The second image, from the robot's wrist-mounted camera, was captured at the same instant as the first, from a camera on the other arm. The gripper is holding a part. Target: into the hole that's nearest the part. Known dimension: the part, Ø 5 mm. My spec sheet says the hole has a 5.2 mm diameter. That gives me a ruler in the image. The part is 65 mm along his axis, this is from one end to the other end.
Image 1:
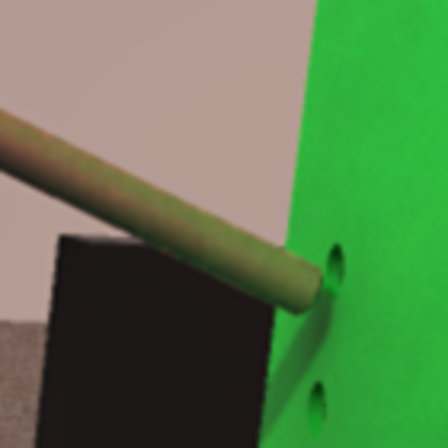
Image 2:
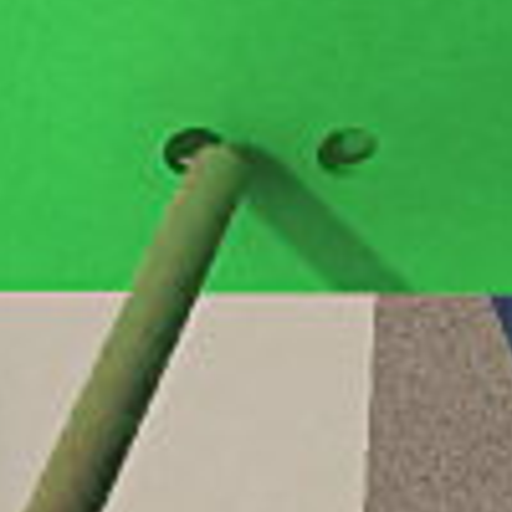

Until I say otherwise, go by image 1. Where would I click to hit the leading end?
(311, 293)
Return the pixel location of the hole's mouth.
(334, 271)
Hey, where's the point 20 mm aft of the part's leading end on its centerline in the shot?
(118, 198)
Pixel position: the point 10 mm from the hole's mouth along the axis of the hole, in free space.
(228, 261)
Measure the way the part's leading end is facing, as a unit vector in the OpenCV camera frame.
[0.84, 0.41, 0.35]
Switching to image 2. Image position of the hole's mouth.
(194, 152)
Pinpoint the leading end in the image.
(222, 166)
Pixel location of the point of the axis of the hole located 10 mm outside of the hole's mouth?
(201, 233)
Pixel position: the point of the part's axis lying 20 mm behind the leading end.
(147, 328)
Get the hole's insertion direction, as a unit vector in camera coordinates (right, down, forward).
[0.00, -0.57, 0.82]
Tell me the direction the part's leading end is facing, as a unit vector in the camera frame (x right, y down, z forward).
[0.34, -0.54, 0.77]
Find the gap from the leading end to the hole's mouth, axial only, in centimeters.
0.19
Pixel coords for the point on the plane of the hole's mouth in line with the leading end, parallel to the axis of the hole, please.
(221, 151)
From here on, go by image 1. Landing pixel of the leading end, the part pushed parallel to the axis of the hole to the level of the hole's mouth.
(331, 295)
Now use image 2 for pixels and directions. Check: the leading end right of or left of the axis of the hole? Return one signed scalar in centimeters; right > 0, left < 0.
0.22
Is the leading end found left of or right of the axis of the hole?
Right
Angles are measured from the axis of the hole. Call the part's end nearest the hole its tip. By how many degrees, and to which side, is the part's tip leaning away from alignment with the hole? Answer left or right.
20 degrees, right
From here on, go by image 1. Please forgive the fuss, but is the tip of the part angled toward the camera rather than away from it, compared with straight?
No
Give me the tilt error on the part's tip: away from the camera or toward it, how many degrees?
Away from the camera, 2°
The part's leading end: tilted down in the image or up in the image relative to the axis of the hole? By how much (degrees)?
20° down
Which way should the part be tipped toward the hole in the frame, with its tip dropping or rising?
rising
